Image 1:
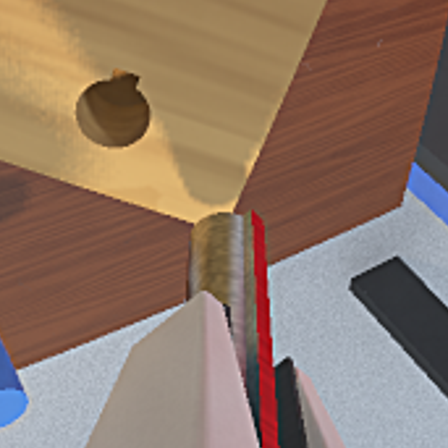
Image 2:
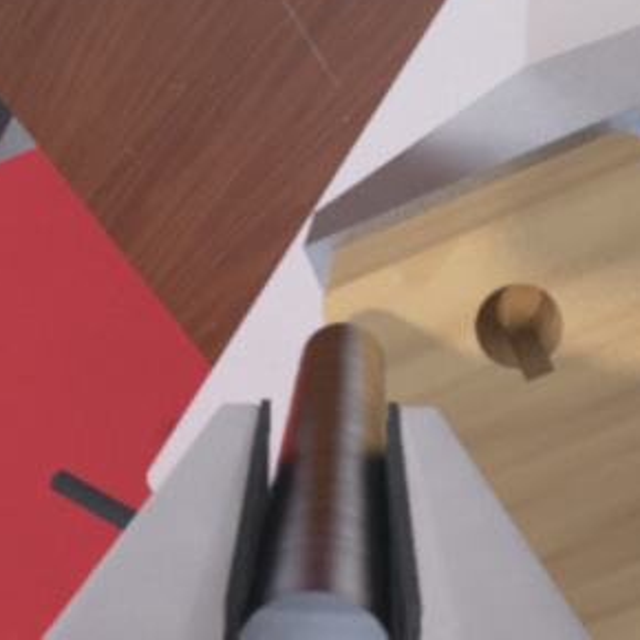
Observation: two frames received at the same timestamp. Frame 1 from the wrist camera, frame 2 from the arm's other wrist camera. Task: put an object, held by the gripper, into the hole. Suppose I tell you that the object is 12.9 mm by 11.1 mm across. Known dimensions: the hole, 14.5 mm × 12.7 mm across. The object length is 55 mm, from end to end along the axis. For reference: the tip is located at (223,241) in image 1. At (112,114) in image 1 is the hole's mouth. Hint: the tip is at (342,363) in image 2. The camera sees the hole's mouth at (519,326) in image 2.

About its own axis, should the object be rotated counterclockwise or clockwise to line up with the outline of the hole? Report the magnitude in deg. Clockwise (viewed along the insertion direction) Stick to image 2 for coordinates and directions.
26 degrees counterclockwise
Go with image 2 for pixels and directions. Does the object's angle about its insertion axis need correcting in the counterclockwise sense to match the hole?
Yes.
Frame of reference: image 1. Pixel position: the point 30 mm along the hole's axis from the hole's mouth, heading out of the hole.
(85,211)
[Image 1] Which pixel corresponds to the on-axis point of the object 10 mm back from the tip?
(223,278)
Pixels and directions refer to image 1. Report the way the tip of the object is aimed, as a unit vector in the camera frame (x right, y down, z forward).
[0.06, -0.47, 0.88]
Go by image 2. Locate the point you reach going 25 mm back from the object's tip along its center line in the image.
(333,456)
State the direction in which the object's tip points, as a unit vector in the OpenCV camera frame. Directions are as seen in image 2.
[0.02, -0.09, 1.00]
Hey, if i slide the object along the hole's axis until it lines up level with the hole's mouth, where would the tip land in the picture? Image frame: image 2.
(345,331)
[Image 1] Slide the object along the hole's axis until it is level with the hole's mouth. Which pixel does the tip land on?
(223,201)
